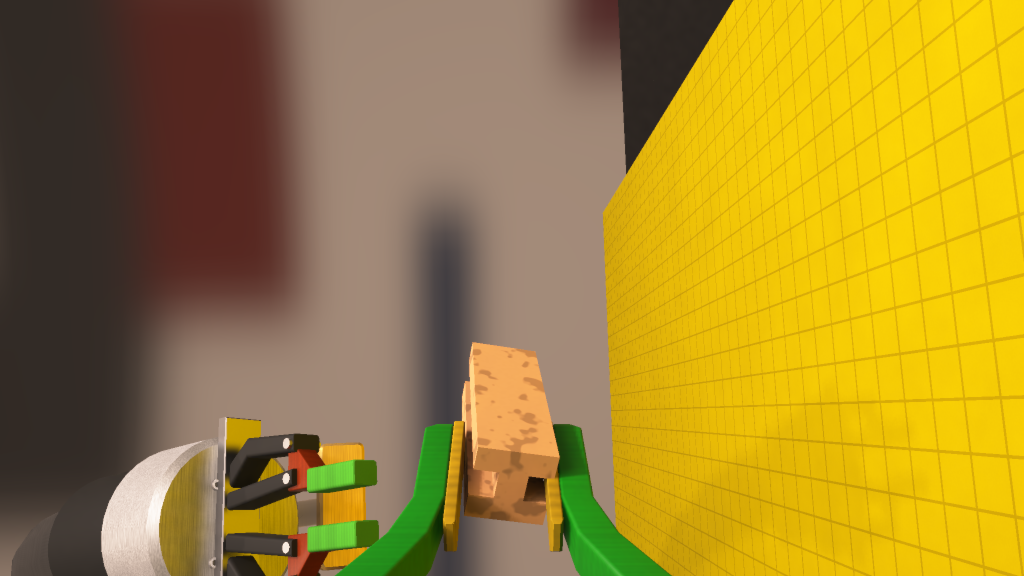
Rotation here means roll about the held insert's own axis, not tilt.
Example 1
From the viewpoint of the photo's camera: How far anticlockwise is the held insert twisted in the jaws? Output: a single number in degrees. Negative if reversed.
-11
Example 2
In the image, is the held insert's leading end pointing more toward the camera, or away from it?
away
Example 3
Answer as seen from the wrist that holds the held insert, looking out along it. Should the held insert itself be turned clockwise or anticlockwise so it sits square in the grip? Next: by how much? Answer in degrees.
anticlockwise, 11°
